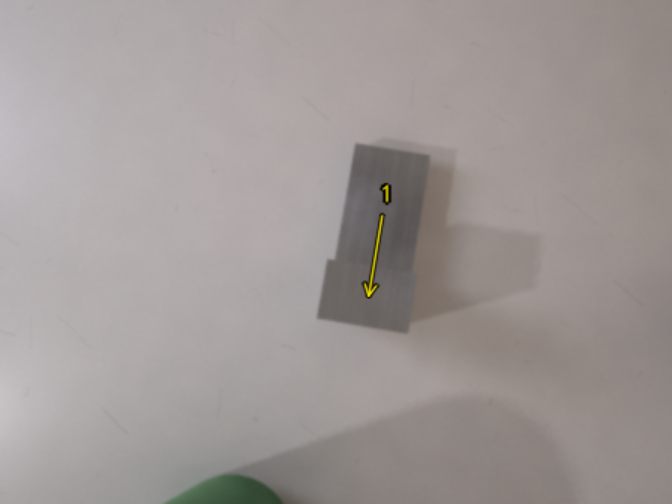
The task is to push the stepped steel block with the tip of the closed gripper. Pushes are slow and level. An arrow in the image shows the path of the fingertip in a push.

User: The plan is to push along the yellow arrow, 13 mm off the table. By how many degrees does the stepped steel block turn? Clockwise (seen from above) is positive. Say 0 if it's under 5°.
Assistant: 0
